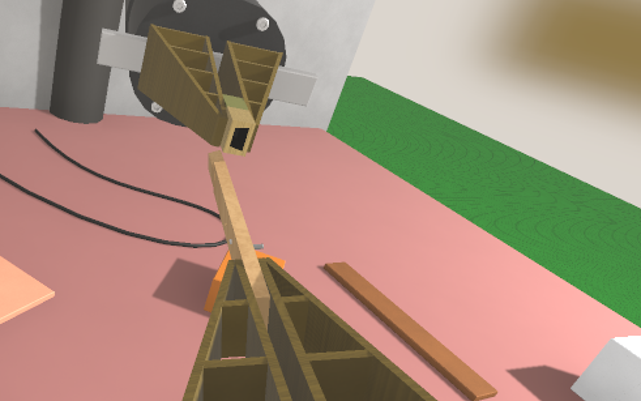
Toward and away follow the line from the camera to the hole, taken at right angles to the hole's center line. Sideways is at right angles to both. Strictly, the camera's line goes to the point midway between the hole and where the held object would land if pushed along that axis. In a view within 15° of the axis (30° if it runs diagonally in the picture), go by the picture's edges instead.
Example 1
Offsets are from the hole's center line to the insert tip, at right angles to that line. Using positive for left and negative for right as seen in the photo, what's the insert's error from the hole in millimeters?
+9 mm
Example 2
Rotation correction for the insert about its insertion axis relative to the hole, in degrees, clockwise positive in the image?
+15
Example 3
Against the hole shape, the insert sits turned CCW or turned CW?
CCW
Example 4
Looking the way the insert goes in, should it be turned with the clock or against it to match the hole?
With it
